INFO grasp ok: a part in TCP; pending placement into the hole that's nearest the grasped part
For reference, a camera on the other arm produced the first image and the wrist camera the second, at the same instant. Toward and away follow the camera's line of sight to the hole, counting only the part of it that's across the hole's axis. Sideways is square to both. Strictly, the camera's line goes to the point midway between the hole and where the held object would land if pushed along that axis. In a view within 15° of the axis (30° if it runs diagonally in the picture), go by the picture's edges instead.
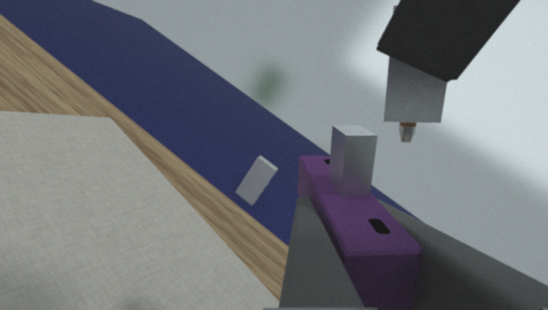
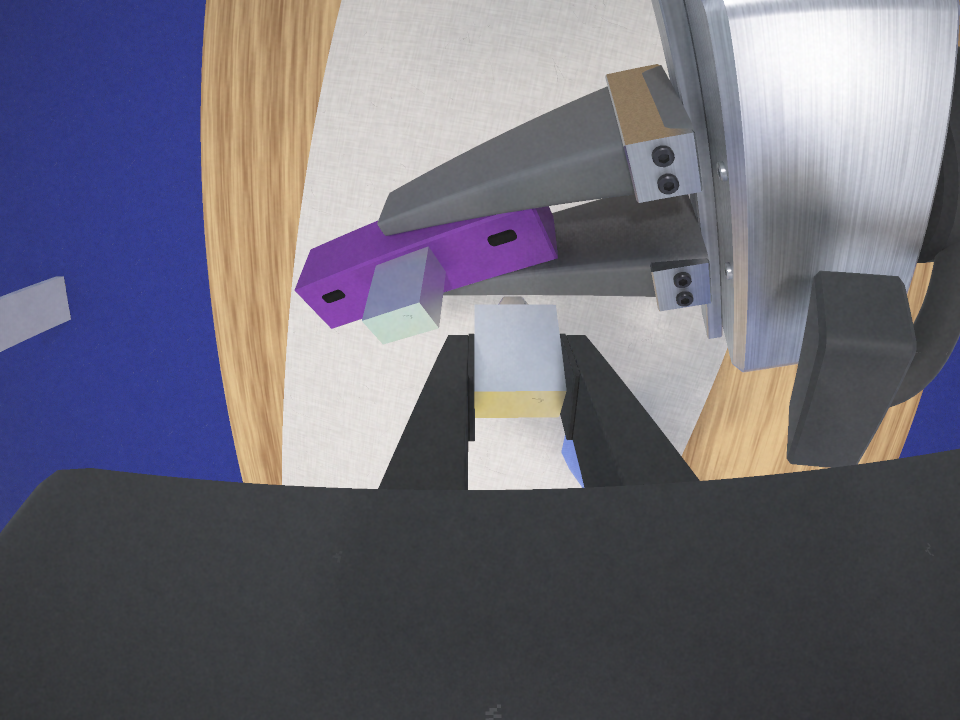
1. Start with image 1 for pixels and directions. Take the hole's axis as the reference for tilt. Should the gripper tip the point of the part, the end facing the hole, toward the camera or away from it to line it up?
Toward the camera

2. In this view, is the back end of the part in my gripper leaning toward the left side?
Yes

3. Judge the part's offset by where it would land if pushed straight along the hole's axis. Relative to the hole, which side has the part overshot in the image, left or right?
Right

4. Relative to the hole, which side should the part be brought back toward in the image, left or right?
Left

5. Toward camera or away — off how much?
2 mm toward the camera.

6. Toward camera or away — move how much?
2 mm away from the camera.
